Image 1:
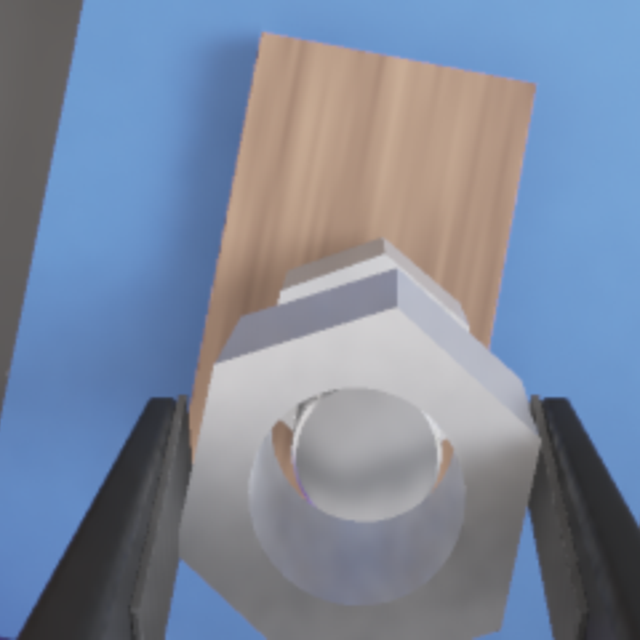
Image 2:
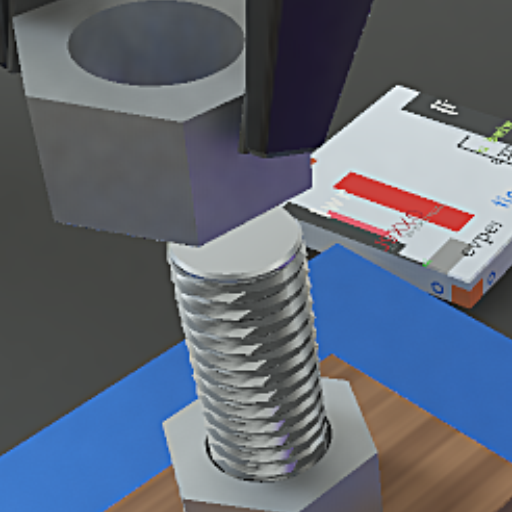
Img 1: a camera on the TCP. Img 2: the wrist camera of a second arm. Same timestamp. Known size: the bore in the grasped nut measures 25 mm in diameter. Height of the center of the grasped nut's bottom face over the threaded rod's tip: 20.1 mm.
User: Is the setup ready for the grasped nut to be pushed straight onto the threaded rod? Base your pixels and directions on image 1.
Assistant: Not yet. Swing the grasped nut's rear end 2° right, pivoting on its leading end. Shift the grasped nut 11.2 mm away from the camera. Then guide it straight on.

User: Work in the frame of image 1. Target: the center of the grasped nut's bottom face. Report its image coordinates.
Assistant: (363, 428)

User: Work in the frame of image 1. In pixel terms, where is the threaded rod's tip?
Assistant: (366, 455)

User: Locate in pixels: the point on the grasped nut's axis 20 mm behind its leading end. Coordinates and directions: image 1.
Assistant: (356, 495)

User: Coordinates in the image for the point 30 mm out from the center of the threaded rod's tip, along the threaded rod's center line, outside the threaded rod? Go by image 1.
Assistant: (368, 548)

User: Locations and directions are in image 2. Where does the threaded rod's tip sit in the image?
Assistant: (234, 235)

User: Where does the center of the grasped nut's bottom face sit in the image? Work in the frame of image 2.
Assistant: (175, 165)

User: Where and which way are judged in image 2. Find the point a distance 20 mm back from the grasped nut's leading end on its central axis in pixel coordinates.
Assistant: (157, 43)

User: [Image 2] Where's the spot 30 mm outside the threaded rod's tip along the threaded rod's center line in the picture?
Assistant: (207, 73)

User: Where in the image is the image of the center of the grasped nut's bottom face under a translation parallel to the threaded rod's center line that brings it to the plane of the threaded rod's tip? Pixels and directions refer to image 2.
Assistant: (196, 271)

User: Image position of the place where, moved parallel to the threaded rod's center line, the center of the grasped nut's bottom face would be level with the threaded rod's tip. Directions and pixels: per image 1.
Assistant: (362, 381)

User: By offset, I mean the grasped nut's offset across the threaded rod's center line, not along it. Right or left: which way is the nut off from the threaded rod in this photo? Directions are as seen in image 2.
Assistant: It's off to the left.

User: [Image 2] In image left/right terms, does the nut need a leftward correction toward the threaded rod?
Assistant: No
